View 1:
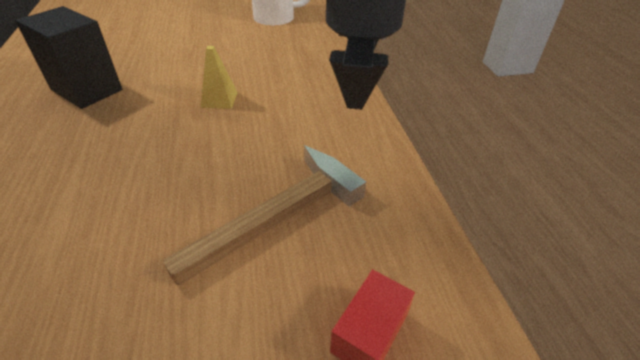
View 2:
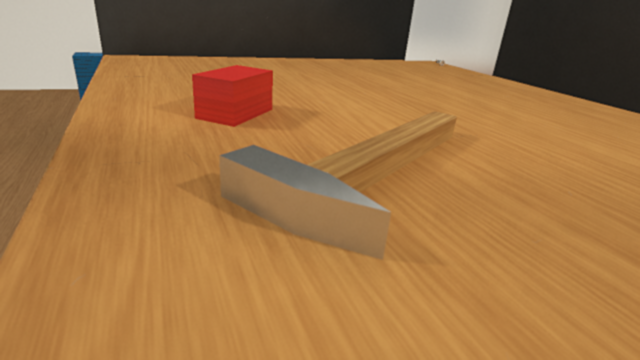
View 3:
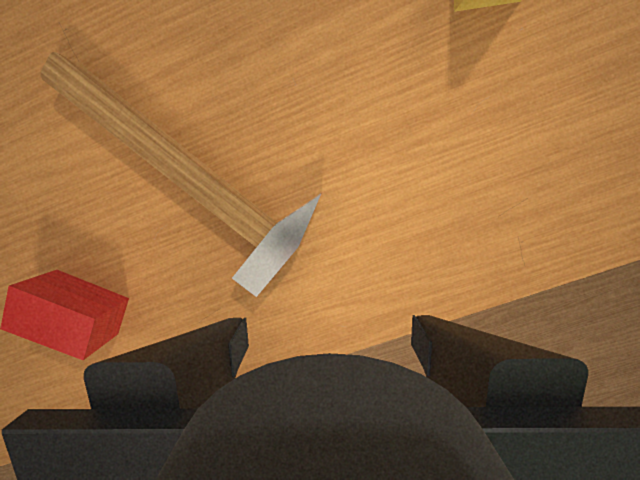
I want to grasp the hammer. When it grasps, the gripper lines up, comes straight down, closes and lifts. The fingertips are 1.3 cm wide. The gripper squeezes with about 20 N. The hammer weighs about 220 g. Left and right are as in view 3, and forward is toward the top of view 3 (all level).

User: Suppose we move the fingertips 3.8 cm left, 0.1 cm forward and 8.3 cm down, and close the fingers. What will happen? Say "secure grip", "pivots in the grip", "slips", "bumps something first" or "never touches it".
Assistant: secure grip
